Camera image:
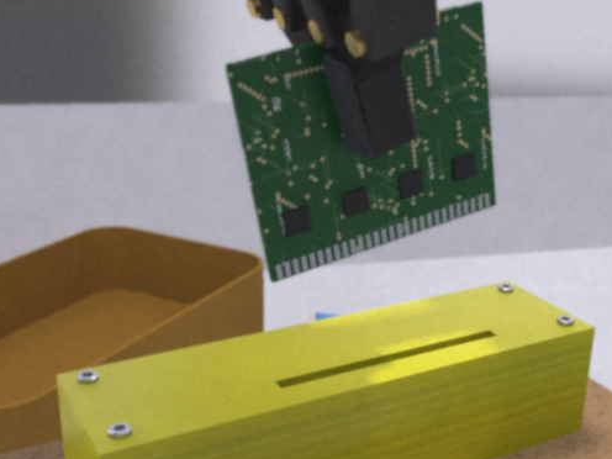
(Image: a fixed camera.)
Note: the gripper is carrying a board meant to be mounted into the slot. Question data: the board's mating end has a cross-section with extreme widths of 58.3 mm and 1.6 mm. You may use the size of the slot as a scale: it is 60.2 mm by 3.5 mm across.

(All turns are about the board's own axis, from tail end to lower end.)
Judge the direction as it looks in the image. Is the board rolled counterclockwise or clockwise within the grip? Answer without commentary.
Clockwise
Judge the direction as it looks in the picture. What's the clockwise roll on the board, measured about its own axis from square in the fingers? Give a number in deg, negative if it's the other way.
3
